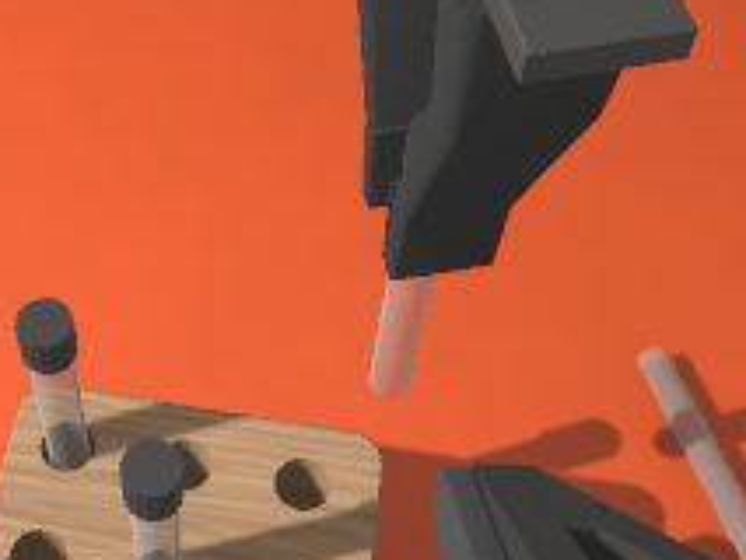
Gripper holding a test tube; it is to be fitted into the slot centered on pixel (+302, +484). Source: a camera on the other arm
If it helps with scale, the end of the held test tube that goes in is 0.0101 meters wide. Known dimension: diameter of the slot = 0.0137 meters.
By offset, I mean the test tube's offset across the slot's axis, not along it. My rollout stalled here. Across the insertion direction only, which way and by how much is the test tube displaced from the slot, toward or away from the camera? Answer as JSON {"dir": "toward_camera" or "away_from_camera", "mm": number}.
{"dir": "away_from_camera", "mm": 31.3}
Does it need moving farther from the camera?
No.
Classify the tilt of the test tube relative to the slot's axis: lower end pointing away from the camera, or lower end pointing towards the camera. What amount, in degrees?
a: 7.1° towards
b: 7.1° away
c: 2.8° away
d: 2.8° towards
c
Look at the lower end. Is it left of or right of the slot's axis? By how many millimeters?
Right, 16.5 mm
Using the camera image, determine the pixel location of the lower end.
[389, 383]
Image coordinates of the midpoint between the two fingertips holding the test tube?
[426, 224]
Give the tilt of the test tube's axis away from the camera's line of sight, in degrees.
28.0°
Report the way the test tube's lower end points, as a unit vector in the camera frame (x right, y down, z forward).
[0.03, 0.56, 0.83]
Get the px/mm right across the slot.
4.2
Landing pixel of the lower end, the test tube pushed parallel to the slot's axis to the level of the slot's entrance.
[388, 386]
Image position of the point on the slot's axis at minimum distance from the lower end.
[302, 480]
